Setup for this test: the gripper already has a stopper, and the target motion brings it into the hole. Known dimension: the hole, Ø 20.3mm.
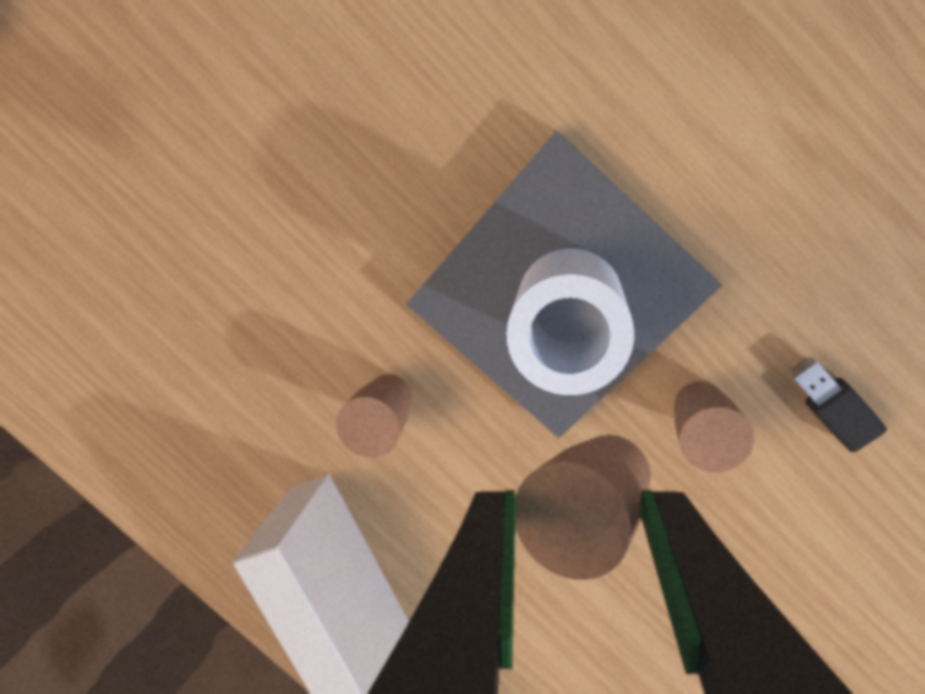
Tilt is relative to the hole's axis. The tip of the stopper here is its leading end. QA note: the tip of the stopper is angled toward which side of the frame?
Right
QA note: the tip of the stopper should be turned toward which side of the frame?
Left
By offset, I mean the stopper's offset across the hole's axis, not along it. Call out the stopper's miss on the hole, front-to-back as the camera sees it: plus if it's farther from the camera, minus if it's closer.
+19.1 mm
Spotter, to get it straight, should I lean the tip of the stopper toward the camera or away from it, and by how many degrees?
Toward the camera, 10°
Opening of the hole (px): (569, 336)
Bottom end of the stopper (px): (612, 471)
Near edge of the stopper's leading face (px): (612, 434)
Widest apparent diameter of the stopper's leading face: 79 px
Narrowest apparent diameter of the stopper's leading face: 69 px
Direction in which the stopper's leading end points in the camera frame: [0.45, -0.14, 0.88]
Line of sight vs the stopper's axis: 23 degrees
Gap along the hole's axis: 36.3 mm
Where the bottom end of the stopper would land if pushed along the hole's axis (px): (604, 405)
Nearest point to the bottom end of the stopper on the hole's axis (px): (568, 387)
